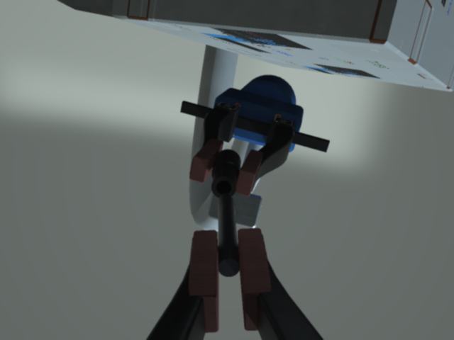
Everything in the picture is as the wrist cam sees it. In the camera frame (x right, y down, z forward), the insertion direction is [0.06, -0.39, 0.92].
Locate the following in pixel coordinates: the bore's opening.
(223, 187)
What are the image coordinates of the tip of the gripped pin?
(225, 198)
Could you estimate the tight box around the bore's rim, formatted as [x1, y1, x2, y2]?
[216, 180, 231, 194]
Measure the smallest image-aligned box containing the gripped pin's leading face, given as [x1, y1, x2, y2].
[220, 193, 231, 202]
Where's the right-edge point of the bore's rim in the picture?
(231, 188)
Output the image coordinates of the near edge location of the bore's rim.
(224, 180)
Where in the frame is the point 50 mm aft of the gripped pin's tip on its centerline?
(228, 254)
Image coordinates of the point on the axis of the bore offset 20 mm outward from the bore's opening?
(220, 205)
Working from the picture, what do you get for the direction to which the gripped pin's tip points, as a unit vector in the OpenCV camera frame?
[-0.02, -0.38, 0.92]
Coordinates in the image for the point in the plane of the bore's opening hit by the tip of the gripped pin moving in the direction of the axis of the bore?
(227, 188)
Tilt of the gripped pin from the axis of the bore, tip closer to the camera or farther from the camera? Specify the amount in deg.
Farther, 1°
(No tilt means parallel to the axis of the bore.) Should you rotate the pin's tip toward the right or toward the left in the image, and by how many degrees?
Toward the right, 4°
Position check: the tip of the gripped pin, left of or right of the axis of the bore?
Right
